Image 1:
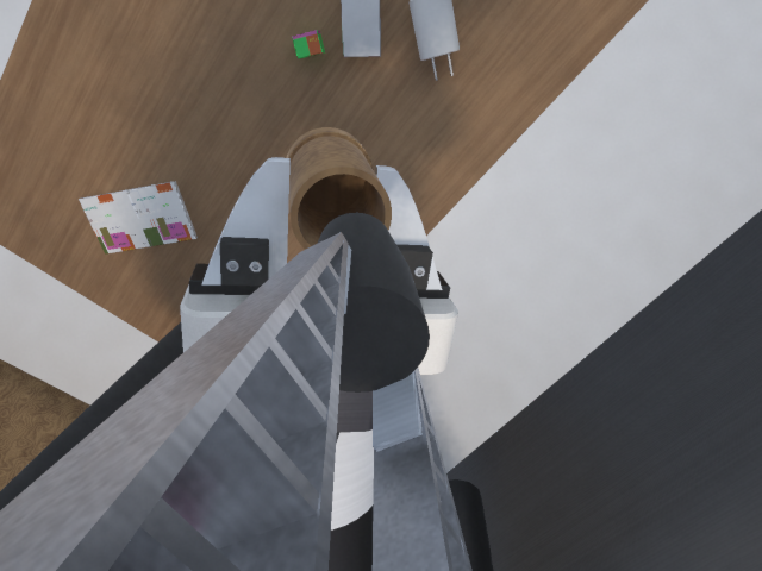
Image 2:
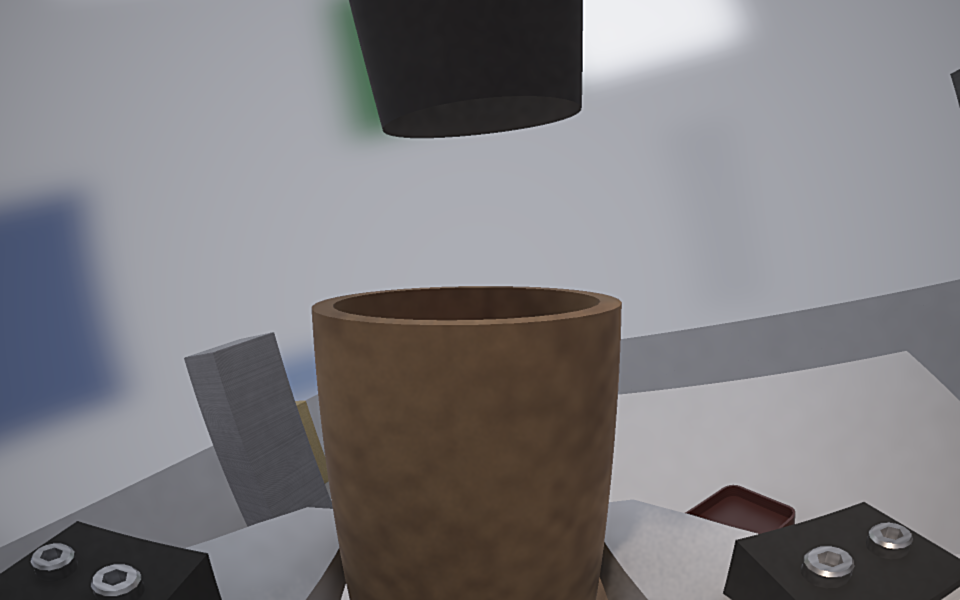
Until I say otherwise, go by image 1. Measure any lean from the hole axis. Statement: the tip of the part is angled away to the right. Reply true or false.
true
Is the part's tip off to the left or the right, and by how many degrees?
The right, 7°
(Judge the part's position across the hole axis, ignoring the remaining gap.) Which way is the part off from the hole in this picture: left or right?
right
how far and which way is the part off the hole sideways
1.3 mm right
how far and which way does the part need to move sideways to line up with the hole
1.3 mm left
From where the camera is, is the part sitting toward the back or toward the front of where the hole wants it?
back
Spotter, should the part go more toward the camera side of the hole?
Yes
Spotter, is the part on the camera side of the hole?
No
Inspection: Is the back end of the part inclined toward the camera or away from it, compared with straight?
The back end is inclined 2° away from the camera.
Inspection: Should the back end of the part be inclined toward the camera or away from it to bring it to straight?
The back end should be inclined 2° toward the camera.
